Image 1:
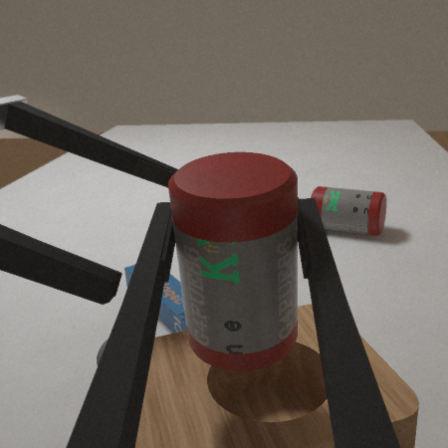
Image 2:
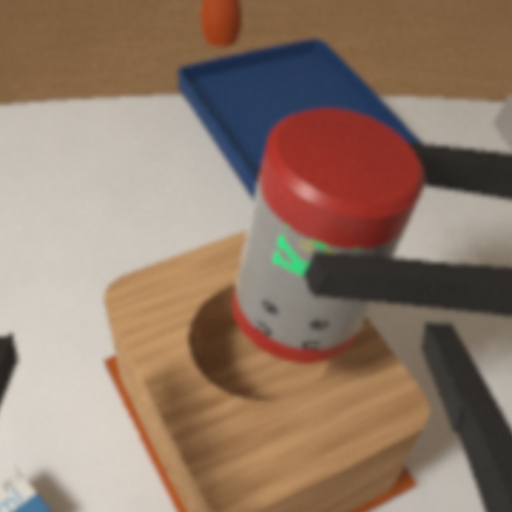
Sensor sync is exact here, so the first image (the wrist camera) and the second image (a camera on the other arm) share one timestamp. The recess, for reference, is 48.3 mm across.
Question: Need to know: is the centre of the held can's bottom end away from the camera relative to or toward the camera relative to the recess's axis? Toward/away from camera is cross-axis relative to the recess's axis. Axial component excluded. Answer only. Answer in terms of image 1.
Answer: toward
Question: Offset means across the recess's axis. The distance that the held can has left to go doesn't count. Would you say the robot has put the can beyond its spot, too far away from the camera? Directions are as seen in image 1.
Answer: No
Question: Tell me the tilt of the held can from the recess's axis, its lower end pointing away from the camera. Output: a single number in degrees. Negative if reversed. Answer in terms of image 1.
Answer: +7
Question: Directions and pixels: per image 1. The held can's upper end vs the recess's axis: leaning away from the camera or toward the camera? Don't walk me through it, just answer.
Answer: toward
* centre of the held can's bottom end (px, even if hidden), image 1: (243, 334)
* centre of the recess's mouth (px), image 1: (269, 375)
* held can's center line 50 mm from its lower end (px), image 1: (234, 209)
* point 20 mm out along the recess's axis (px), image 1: (268, 331)
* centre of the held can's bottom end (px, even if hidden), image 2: (295, 313)
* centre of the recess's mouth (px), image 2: (261, 337)
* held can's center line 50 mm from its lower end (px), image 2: (337, 190)
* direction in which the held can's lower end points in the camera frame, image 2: [-0.13, 0.57, 0.81]
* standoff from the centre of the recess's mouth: 24.0 mm
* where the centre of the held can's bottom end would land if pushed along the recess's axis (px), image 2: (289, 357)
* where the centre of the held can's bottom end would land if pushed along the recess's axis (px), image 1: (245, 389)
